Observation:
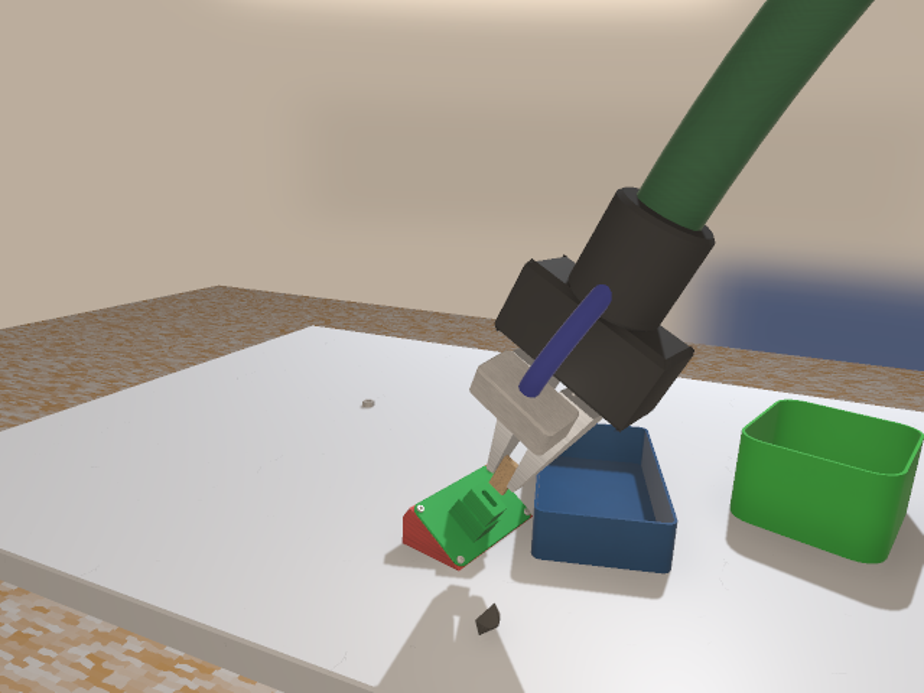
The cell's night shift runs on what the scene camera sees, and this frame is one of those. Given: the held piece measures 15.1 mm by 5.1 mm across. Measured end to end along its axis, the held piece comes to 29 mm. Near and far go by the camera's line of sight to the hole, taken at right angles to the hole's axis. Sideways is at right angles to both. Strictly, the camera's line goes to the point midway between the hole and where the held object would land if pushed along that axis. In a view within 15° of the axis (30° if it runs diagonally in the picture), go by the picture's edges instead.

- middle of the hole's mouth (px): [489, 498]
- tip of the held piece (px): [496, 488]
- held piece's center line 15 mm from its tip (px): [504, 475]
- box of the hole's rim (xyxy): [481, 489, 497, 506]
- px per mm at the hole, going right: 1.3
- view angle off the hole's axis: 47.9 degrees
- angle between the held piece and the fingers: 0.0 degrees
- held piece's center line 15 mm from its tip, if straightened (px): [506, 476]
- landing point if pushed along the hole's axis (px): [486, 500]
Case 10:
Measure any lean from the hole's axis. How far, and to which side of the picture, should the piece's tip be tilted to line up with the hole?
7.0° to the left
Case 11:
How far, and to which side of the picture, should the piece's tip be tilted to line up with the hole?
7.0° to the left
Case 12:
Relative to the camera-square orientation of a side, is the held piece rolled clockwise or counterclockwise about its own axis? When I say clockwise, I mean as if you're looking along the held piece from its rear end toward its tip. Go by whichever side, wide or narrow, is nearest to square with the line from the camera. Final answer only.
clockwise
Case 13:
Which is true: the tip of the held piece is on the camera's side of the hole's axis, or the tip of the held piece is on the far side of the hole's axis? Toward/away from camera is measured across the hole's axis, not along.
camera's side
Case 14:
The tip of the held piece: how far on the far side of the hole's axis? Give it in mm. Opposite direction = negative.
-3.7
